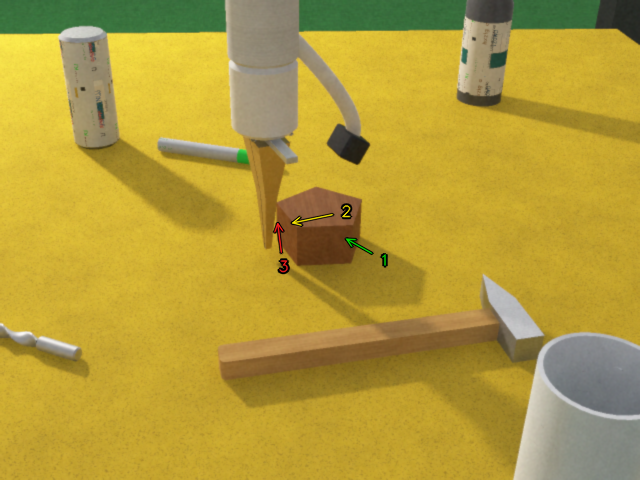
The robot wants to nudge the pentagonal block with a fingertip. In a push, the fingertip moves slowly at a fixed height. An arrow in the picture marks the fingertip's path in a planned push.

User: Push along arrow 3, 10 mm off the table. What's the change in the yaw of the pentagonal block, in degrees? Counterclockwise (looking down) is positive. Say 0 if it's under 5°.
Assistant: -12
